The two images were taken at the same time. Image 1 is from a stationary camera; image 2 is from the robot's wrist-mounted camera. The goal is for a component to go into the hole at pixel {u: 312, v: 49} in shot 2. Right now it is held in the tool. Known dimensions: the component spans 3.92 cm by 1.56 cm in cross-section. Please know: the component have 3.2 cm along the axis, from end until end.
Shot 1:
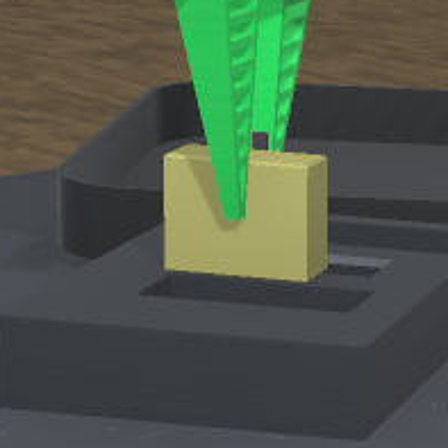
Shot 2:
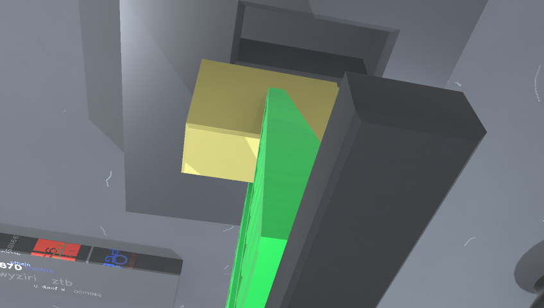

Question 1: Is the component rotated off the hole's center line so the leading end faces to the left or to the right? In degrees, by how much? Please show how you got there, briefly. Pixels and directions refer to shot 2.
Leading end at [265, 92]
10 mm back along its center line: [265, 111]
If it were straight, that would be at [265, 111]
The difference has a component of 0.0 px to the right
At about 3.56 px/mm, that's 0.0 / 3.56 = 0.0 mm
Its back end leans asin(0.0 / 10) = 0° that way
So: 0 deg
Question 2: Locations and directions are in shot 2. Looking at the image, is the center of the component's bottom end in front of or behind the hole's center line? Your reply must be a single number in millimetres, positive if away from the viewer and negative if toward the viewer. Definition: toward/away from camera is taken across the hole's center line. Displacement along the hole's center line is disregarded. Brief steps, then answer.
Shot 2: leading end at [265, 92], hole at [312, 49]
Shot 1: leading end at [246, 271], hole at [303, 261]
Let g be the gap along the axis, d the offset away from shot 2's camera, and s the offset to the right in shot 2
s ≈ -14.0 mm
In shot 2 it looks 9.9 mm out along the axis: 0.46 g + 0.88 d + 0.1 s = 9.9
In shot 1 it looks -2.7 mm out along the axis: 0.97 g - 0.24 d - 0.02 s = -2.7
Solving: g = 0.1 mm, d = 12.8 mm
So: +12.8
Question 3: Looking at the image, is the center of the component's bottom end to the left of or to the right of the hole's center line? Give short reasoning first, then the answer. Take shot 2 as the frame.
Leading end at [265, 92], hole at [312, 49]
Gap along the axis ≈ 0.2 mm
Pushed straight in, it lands at [265, 92]
Its miss has a component of 48.7 px to the left
Scale that way ≈ 3.47 px/mm
Offset = 48.7 / 3.47 = 14.0 mm
So: Left
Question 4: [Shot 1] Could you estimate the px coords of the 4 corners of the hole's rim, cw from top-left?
[222, 262], [243, 249], [384, 261], [365, 274]
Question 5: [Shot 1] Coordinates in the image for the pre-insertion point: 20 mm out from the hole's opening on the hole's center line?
[304, 190]
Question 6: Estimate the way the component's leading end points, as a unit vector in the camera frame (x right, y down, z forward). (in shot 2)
[0.00, -0.64, 0.77]
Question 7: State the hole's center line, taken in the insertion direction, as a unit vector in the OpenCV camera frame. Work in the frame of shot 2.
[0.00, -0.64, 0.77]
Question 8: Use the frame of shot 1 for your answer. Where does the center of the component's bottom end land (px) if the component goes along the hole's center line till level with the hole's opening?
[246, 271]
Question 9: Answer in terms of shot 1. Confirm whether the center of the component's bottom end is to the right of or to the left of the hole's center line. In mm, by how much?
Left, 15.1 mm
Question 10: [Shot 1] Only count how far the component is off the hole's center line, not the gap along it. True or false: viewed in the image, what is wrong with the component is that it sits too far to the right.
False
